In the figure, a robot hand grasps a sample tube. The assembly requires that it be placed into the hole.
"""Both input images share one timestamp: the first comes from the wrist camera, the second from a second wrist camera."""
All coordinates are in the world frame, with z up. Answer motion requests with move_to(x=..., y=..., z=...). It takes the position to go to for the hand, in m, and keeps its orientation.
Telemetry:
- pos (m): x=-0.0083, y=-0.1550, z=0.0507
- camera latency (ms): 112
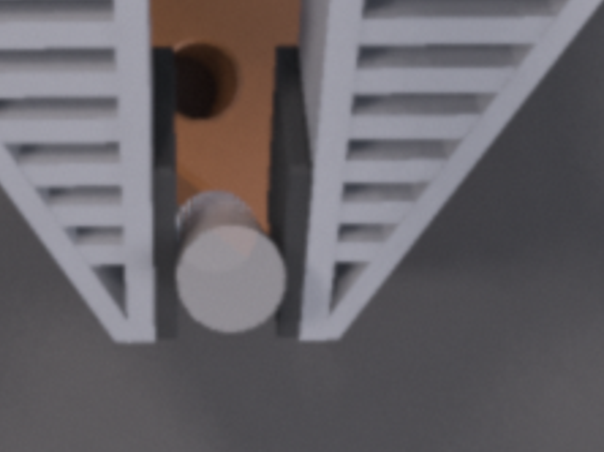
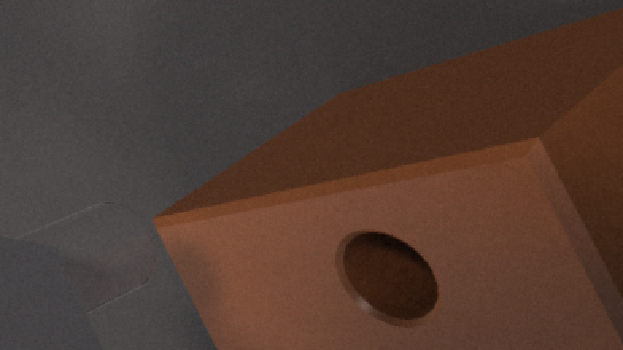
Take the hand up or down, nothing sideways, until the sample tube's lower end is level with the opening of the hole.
move_to(x=-0.0083, y=-0.1550, z=0.0307)
